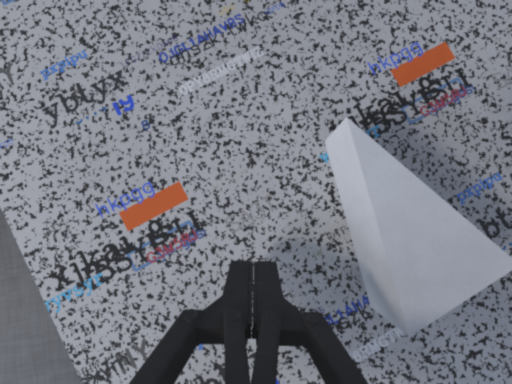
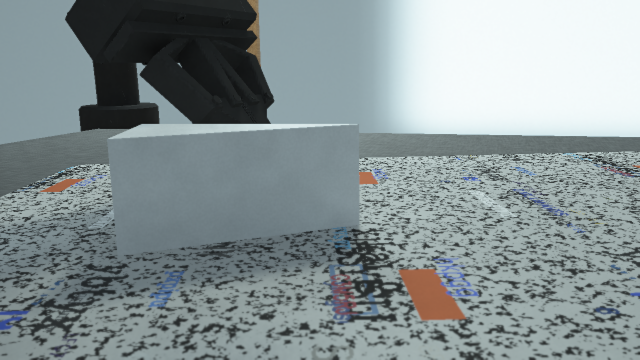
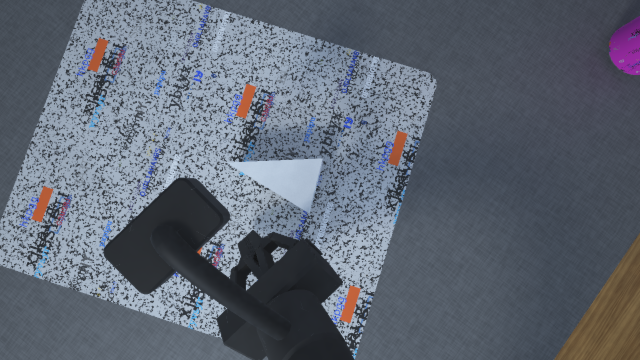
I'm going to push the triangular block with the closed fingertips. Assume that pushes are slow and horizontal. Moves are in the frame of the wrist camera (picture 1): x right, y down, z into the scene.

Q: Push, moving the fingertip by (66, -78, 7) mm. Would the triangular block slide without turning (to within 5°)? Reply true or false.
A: false

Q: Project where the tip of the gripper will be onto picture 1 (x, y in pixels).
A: (393, 98)
